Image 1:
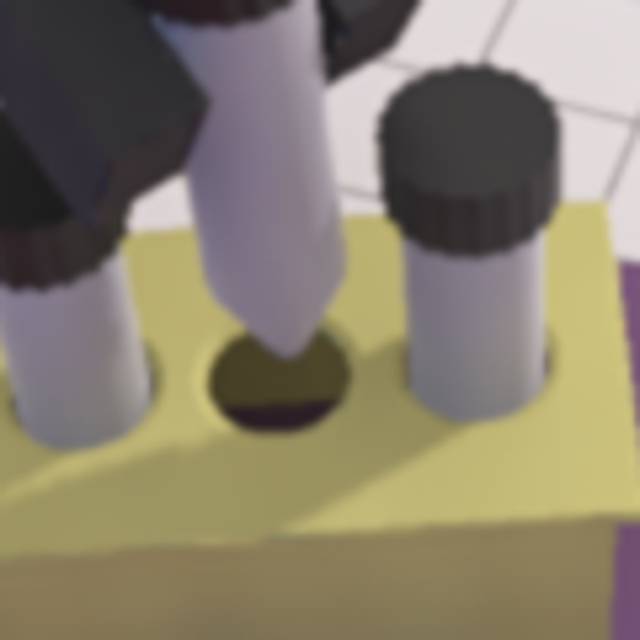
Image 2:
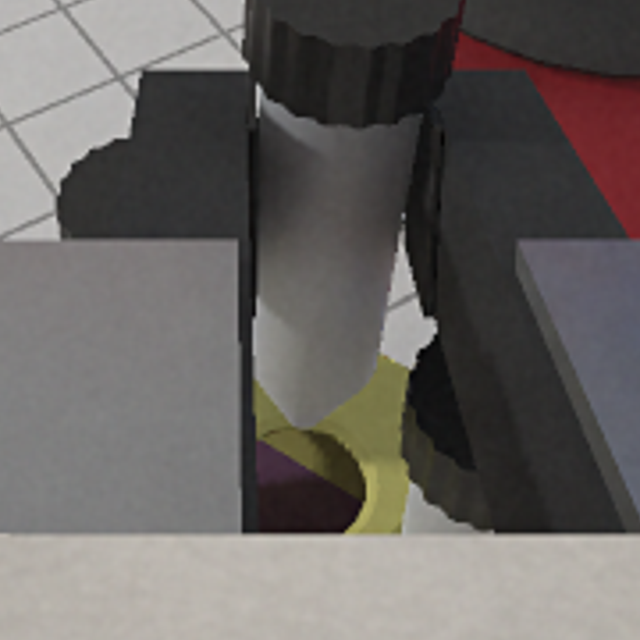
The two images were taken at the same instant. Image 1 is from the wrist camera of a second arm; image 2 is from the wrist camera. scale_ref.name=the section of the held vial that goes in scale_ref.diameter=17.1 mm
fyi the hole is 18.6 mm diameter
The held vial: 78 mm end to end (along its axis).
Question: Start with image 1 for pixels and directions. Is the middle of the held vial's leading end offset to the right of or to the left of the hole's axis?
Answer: Right
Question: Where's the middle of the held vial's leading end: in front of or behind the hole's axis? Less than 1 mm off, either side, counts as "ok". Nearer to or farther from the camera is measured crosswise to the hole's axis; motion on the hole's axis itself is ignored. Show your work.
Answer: Image 1: lower end at x=288, y=342, hole at x=277, y=372
Image 2: lower end at x=302, y=415, hole at x=299, y=481
Let g be the gap along the axis, d the offset away from image 1's camera, and s the offset to the right in image 1
s ≈ 1.8 mm
In image 1 it looks 3.5 mm out along the axis: 0.61 g + 0.79 d = 3.5
In image 2 it looks 8.6 mm out along the axis: 0.5 g - 0.78 d + 0.37 s = 8.6
Solving: g = 10.3 mm, d = -3.5 mm
=> In front
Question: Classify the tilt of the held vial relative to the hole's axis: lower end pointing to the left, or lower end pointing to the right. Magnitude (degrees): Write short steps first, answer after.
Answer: Lower end at x=288, y=342
50 mm back along its center line: x=242, y=66
If it were straight, that would be at x=253, y=59
The difference has a component of 12.1 px to the left
At about 9.36 px/mm, that's 12.1 / 9.36 = 1.3 mm
Its rear end leans asin(1.3 / 50) = 1° that way, so its lower end points to the right
=> Right, 1°
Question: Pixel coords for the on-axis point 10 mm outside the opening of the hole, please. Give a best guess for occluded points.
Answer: x=271, y=323
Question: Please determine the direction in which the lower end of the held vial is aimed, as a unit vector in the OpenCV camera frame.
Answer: [0.05, 0.43, 0.90]
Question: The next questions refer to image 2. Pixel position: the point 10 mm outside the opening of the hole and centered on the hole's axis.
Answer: x=302, y=442
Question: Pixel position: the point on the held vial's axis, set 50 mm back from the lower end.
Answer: x=333, y=166
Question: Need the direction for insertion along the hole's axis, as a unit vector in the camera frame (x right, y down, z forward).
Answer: [0.01, 0.71, 0.71]
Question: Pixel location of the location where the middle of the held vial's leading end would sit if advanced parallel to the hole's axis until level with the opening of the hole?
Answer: x=300, y=455
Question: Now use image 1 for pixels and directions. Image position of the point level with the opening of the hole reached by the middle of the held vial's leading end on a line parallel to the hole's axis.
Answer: x=295, y=392
